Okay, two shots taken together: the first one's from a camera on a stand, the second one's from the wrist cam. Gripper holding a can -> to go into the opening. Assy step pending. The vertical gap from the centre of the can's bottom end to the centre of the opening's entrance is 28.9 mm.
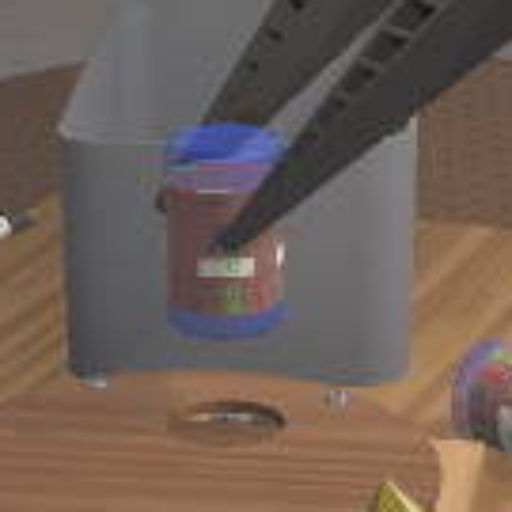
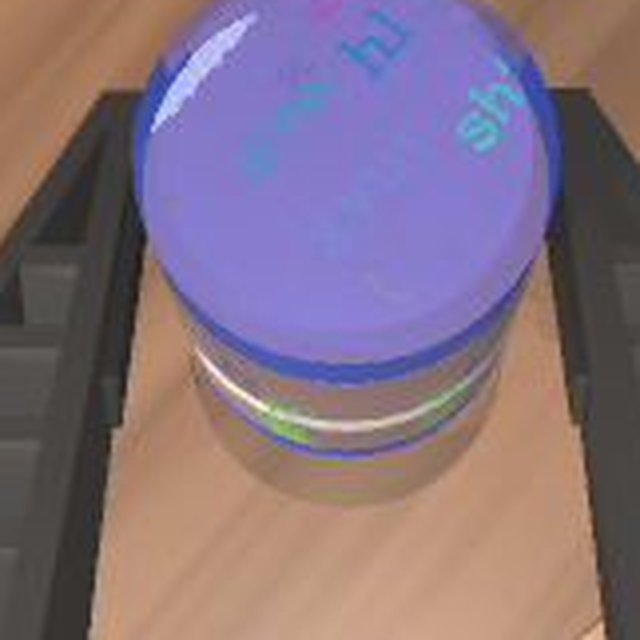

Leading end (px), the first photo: (225,323)
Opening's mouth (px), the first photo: (225,423)
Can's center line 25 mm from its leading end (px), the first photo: (224,232)
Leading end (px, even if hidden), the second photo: (346,295)
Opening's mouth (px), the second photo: (347,350)
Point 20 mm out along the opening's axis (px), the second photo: (347,311)
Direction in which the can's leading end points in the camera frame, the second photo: [0.00, 0.30, 0.95]
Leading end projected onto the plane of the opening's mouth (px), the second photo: (347,353)
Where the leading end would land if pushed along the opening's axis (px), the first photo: (226,423)
